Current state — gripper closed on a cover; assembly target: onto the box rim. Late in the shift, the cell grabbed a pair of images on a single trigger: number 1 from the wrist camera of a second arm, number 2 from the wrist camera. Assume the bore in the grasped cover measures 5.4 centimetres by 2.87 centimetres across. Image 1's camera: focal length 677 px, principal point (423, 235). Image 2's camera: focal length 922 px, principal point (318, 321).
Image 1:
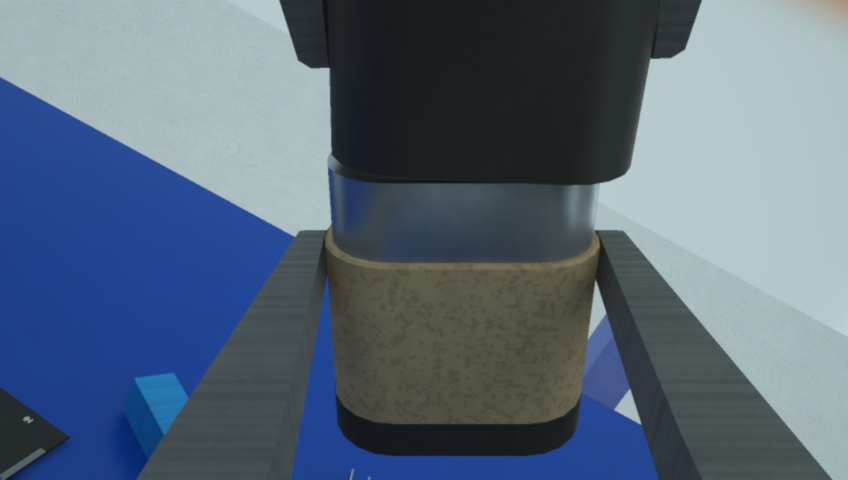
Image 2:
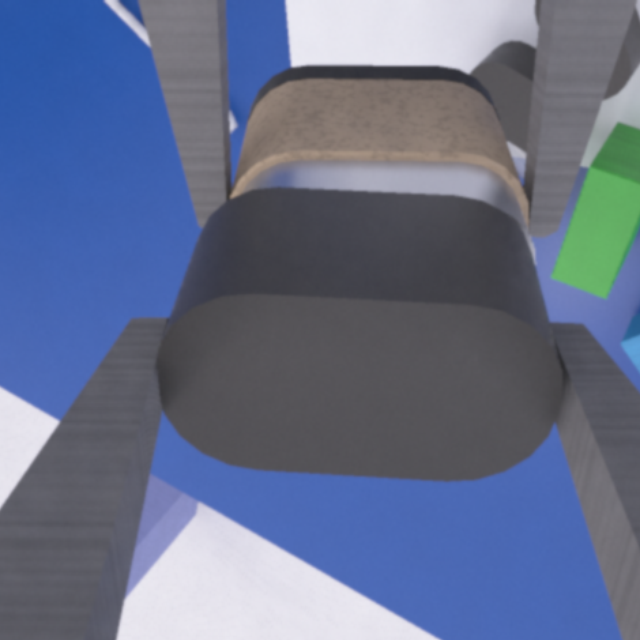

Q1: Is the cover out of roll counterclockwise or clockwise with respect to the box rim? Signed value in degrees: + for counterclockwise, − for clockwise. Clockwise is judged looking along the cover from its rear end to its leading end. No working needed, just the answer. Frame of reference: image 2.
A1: -1

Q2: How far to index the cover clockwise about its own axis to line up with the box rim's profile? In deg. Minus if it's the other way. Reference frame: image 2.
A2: -1

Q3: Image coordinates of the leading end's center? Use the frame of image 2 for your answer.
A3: (362, 274)

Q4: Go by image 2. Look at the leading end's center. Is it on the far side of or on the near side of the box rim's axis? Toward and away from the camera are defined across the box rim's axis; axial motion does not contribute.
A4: near side

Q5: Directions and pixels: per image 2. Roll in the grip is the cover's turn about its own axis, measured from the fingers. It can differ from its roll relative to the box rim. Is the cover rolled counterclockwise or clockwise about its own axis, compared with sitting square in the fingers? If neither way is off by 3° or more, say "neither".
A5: neither

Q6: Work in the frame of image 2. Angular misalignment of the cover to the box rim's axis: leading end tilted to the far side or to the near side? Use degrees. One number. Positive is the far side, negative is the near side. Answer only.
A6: 0

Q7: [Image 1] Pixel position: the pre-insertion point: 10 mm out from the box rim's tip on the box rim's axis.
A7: (464, 106)

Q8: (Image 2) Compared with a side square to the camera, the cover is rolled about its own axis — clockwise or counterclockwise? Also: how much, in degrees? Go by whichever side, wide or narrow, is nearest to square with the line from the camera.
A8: 0°

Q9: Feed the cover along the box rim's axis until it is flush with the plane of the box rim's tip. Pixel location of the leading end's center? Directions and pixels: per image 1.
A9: (478, 158)

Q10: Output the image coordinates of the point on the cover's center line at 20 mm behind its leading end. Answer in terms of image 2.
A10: (359, 342)

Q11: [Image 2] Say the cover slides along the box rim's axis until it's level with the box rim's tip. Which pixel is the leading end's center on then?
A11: (362, 270)

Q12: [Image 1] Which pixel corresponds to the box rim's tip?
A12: (463, 157)

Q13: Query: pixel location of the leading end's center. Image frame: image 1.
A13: (479, 152)

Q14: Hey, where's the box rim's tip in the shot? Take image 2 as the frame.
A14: (379, 273)

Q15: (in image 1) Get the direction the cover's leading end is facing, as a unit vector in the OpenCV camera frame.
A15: [-0.04, 0.90, 0.44]

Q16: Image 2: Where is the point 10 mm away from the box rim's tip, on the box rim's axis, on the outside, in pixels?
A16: (381, 305)

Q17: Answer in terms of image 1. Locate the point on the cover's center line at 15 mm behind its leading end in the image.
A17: (485, 74)

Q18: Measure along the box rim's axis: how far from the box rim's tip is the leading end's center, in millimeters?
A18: 1 mm

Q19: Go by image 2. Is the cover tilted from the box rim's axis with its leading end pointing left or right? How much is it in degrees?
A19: 2° right

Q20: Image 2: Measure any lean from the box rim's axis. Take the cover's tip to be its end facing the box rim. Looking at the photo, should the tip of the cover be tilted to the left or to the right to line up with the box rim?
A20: To the left.

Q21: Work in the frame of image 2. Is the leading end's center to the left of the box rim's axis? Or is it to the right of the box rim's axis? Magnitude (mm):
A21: 3 mm left
